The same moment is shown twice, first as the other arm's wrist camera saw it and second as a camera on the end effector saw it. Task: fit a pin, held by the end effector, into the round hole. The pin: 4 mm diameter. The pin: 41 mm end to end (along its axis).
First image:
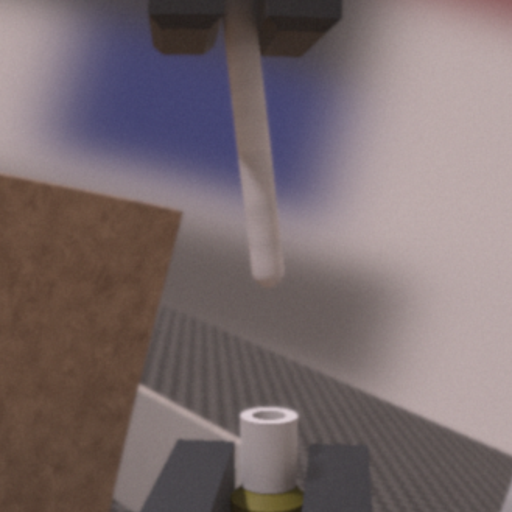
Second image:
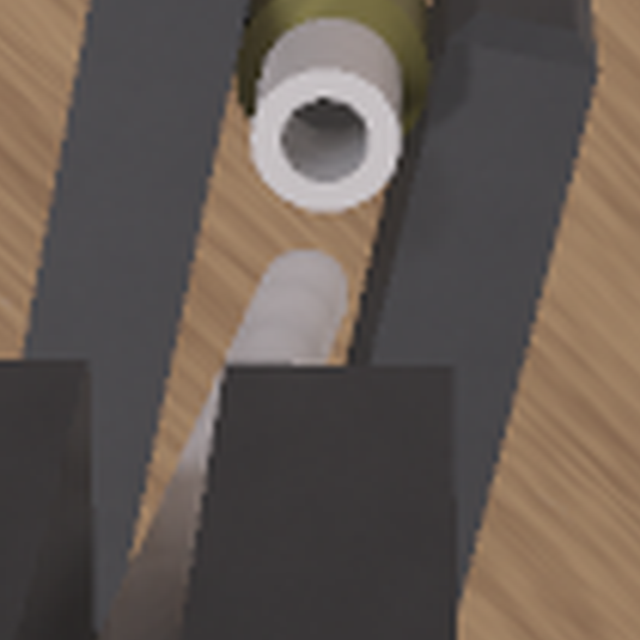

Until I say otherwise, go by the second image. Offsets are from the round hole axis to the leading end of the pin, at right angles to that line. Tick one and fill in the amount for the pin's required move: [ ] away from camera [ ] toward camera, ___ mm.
Toward camera, 1 mm
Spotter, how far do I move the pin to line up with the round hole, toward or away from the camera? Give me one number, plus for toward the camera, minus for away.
+1 mm
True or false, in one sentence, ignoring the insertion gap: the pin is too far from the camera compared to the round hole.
True, it is too far from the camera.
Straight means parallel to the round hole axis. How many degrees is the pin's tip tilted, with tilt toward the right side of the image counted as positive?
7°
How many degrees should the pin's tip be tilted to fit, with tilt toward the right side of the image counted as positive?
-7°
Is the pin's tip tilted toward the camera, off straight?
Yes.
